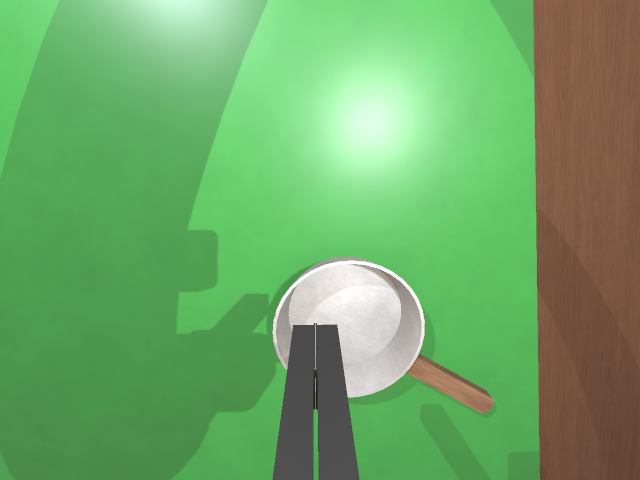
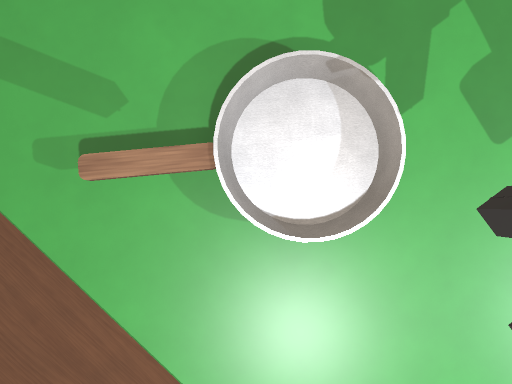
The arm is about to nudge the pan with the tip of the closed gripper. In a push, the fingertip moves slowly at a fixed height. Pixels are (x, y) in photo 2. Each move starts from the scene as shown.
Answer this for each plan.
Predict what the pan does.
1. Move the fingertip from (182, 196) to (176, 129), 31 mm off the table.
It slides, and turns clockwise by about 20° (seen from above).
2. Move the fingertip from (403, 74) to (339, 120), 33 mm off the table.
It slides along with almost no turn.
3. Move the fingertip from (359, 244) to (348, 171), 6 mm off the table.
It slides, and turns counterclockwise by about 20° (seen from above).
